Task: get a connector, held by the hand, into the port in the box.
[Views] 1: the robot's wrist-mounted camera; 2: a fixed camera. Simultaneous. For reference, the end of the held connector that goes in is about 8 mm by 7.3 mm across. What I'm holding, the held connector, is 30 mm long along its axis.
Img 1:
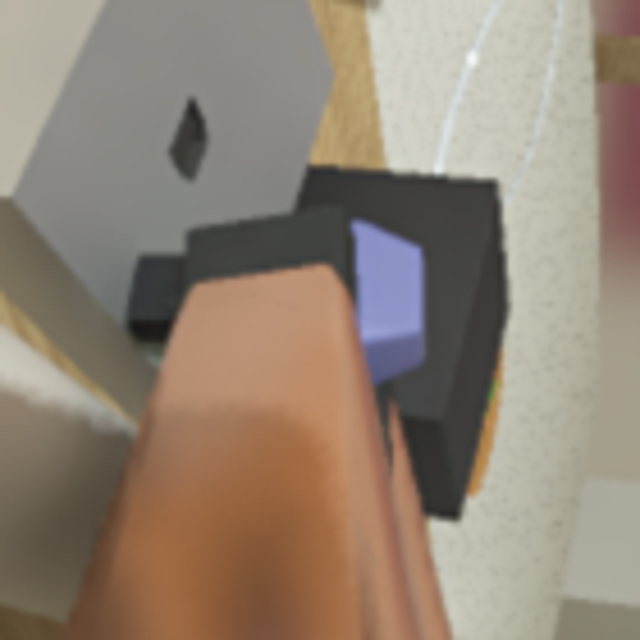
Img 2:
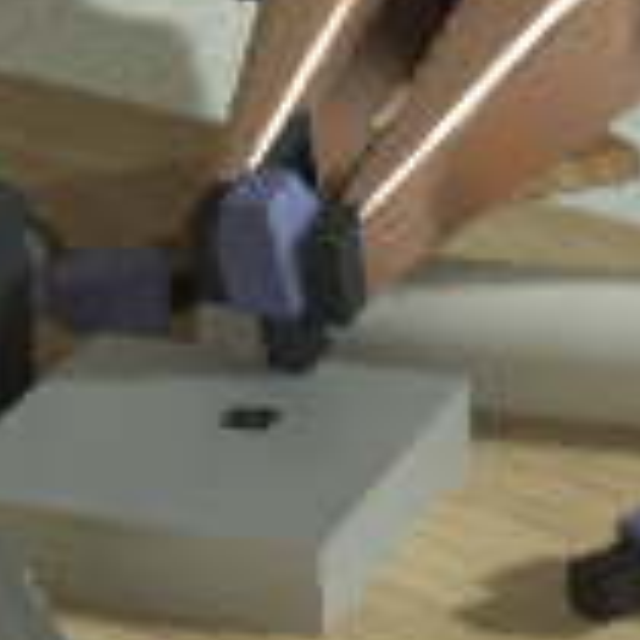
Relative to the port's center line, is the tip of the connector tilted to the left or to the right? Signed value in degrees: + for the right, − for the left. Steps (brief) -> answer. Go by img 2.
Tip at (298,359)
20 mm back along its center line: (271,244)
If it were straight, that would be at (296,233)
The difference has a component of 25.2 px to the left
At about 6.88 px/mm, that's 25.2 / 6.88 = 3.7 mm
Its rear end leans asin(3.7 / 20) = 11° that way, so its tip points to the right
So: +11
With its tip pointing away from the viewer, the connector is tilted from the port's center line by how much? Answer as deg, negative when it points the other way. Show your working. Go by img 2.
If it were straight, the connector would be seen about 68° from end-on
It's seen about 60° from end-on
Its rear end leans 68 - 60 = 8° toward the viewer, so its tip points away from the viewer
So: +8
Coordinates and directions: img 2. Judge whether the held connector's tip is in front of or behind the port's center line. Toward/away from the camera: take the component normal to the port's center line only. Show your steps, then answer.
Img 2: tip at (298,359), port at (247,418)
Img 1: tip at (138,304), port at (190,143)
Let g be the gap along the axis, d the offset away from img 2's camera, and s the offset to the right in img 2
s ≈ 7.6 mm
In img 2 it looks 8.7 mm out along the axis: 0.92 g + 0.4 d = 8.7
In img 1 it looks 17.5 mm across the axis (down is positive): 0.98 d - 0.21 s = 17.5
Solving: g = 1.0 mm, d = 19.5 mm
So: behind
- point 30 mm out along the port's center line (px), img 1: (445,163)
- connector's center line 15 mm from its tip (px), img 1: (278,306)
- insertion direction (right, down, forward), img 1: [-0.94, -0.07, 0.35]
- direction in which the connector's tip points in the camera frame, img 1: [-0.99, 0.02, 0.14]
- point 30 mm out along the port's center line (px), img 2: (242,224)
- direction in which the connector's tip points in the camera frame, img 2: [0.23, 0.83, 0.51]
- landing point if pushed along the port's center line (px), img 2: (299,365)
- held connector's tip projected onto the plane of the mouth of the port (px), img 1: (130,302)
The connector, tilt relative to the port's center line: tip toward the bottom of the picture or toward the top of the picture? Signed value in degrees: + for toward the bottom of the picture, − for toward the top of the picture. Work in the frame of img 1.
+6
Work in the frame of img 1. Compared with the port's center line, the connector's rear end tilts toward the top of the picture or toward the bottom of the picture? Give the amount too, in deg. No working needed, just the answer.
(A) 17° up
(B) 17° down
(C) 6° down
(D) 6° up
D
